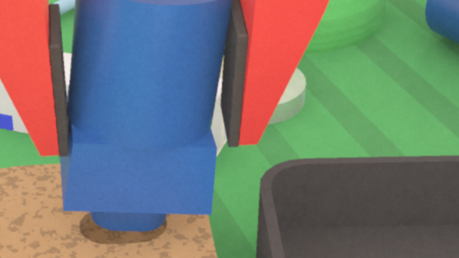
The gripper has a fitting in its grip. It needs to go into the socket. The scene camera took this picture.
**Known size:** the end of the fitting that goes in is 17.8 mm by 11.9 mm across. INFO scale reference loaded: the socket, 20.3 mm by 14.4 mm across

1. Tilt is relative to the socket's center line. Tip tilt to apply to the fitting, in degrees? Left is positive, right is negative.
-7.3°
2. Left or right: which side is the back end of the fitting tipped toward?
Right
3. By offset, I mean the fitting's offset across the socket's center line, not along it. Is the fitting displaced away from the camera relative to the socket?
Yes
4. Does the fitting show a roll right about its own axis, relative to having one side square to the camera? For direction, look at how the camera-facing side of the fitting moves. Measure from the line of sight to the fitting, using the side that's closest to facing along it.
yes
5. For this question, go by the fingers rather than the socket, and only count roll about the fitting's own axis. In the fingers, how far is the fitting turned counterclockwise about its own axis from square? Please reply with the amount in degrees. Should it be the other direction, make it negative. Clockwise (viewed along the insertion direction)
2.0
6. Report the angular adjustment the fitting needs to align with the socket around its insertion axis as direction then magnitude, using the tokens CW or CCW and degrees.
CW 2.0
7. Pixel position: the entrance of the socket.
(123, 224)
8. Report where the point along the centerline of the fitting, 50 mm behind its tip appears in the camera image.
(151, 18)
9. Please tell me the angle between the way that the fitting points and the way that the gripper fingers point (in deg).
14.8 degrees
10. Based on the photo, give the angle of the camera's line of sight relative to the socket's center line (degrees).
53.2 degrees
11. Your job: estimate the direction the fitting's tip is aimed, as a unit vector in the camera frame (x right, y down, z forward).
[-0.08, 0.84, 0.54]
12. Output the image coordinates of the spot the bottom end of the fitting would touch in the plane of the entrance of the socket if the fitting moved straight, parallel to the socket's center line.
(127, 220)
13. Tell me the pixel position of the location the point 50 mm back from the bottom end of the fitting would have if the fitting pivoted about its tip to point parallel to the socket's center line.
(120, 17)
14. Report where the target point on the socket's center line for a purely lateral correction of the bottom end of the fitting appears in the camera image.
(122, 220)
